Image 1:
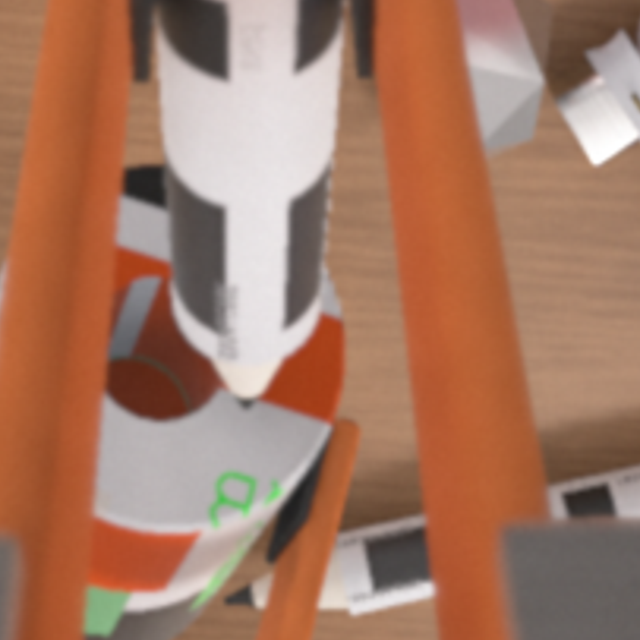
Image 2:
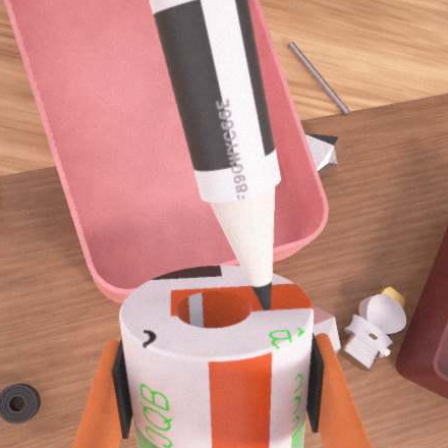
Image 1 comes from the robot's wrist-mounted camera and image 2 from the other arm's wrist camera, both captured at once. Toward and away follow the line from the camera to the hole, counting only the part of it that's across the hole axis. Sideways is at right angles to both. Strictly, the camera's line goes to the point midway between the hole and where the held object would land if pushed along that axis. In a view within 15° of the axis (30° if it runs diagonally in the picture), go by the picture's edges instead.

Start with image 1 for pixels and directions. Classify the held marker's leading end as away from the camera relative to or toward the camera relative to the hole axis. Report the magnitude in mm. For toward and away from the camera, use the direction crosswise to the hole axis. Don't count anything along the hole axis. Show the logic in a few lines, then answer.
Image 1: leading end at (246, 402), hole at (160, 347)
Image 2: leading end at (267, 308), hole at (213, 308)
Let g be the gap along the axis, d the offset away from image 1's camera, and s the offset to the right in image 1
s ≈ 13.9 mm
In image 1 it looks -1.6 mm out along the axis: 0.37 g + 0.93 d - 0.07 s = -1.6
In image 2 it looks -0.5 mm out along the axis: 0.87 g + 0.48 d - 0.08 s = -0.5
Solving: g = 1.4 mm, d = -1.2 mm
Final answer: Toward, 1.2 mm

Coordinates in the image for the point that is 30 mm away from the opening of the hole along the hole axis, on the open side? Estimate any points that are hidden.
(198, 260)

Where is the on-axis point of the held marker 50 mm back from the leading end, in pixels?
(248, 217)

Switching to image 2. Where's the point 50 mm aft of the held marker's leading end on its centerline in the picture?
(221, 104)

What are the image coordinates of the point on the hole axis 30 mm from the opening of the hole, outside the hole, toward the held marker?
(209, 195)

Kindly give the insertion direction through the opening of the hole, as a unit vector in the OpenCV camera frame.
[0.02, 0.87, 0.49]

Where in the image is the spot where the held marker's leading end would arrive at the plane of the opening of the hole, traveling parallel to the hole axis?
(266, 313)

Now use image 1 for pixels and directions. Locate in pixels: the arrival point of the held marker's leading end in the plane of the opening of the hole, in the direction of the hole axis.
(244, 405)
